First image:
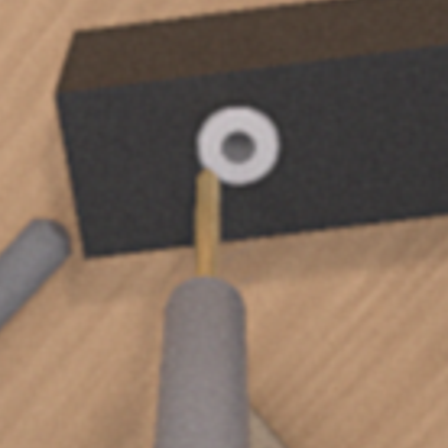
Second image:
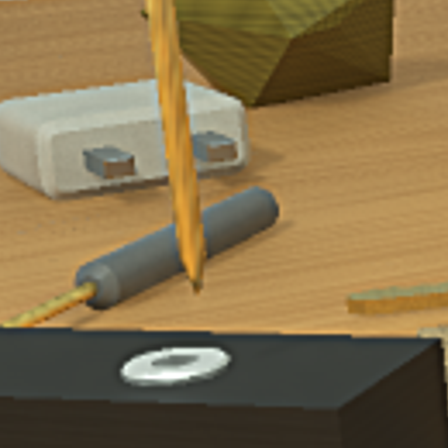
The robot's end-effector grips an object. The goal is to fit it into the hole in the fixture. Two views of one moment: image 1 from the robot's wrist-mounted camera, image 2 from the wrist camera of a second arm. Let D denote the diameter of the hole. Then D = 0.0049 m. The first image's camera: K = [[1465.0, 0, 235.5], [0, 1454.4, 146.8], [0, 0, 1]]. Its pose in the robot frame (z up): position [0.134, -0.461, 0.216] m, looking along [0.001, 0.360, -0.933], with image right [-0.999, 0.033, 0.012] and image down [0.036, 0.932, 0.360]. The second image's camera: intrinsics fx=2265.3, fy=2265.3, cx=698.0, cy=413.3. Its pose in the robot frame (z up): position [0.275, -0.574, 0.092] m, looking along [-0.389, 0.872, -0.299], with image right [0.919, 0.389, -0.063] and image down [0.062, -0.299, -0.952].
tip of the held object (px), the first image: (209, 168)
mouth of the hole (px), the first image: (238, 147)
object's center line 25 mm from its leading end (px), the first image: (207, 249)
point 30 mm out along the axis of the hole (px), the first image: (241, 240)
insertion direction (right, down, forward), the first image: [-0.01, -0.36, 0.93]
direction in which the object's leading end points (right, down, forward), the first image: [-0.01, -0.36, 0.93]
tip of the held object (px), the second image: (197, 294)
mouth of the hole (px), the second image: (175, 360)
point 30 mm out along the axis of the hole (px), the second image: (135, 71)
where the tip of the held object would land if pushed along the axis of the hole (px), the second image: (206, 362)
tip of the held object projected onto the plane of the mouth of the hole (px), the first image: (209, 148)
